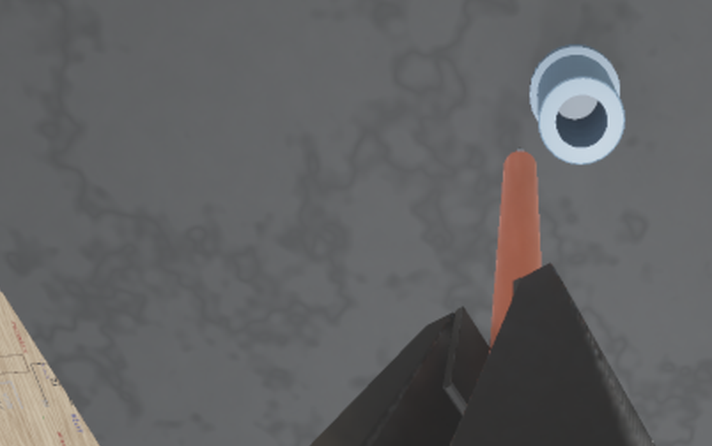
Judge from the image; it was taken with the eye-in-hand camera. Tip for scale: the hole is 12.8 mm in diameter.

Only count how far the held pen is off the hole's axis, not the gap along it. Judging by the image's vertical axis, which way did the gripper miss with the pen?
Down
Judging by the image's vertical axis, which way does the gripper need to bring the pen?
Up
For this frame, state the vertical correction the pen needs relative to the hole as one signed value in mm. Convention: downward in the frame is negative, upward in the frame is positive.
+4 mm
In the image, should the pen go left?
No
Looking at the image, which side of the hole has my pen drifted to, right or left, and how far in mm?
Left, 15 mm
